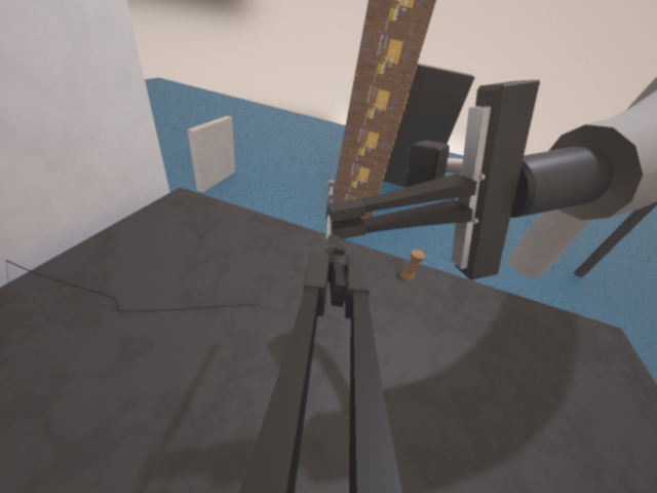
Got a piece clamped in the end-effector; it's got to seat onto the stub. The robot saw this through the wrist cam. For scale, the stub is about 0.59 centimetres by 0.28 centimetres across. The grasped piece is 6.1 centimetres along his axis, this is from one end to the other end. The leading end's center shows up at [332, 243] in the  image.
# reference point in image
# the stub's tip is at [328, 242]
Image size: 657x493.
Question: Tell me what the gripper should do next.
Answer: Tilt the piece's back end 3 degrees left and 7 degrees away from the camera, pivoting on its leading end. Turn it 9 degrees counterclockwise, as seen from its back end. Shift the piece 0.3 cm left and 0.1 cm away from the camera. Then guide it straight on.

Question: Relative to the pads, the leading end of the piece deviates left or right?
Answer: left

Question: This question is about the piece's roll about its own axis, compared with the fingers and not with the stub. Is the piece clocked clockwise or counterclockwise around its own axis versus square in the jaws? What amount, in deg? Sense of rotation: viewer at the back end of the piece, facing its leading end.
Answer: clockwise, 9 degrees

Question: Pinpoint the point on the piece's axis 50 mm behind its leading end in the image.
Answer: [337, 283]

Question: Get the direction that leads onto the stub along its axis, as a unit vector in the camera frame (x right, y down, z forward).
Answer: [0.03, -0.46, 0.88]

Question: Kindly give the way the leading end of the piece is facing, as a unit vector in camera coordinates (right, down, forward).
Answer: [-0.04, -0.36, 0.93]

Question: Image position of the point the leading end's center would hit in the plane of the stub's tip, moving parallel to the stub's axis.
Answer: [332, 240]

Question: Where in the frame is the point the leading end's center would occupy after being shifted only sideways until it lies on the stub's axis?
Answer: [327, 245]

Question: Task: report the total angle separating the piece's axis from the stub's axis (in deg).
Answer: 7 degrees
